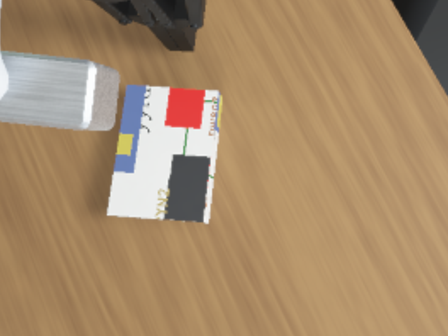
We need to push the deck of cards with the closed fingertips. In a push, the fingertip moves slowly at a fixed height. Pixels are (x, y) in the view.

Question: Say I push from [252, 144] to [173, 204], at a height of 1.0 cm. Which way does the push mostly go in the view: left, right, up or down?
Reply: left

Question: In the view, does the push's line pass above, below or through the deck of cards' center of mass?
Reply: Below it

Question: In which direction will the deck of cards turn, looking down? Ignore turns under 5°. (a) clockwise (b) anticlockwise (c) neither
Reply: a
